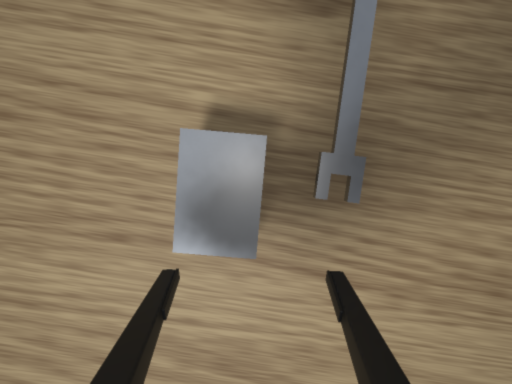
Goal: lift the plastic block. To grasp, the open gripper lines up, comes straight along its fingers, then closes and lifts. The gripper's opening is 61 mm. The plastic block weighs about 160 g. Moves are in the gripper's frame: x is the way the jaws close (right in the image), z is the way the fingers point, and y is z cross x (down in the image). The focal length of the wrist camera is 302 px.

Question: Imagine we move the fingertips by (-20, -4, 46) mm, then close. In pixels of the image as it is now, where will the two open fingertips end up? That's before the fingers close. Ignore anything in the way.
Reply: (160, 210) and (272, 211)

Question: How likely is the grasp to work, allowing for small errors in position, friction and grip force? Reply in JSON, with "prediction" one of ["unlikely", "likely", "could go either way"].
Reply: {"prediction": "could go either way"}

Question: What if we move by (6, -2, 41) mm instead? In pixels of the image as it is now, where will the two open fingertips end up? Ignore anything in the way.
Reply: (207, 218) and (321, 219)

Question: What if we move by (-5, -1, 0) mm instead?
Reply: (167, 271) and (314, 272)

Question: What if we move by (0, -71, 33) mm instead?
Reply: (181, 83) and (328, 85)

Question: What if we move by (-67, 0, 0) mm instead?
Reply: (17, 271) and (164, 273)

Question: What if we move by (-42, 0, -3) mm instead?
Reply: (73, 277) and (223, 279)

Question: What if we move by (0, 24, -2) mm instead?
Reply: (183, 318) and (320, 320)

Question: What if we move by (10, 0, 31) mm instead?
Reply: (212, 232) and (332, 233)
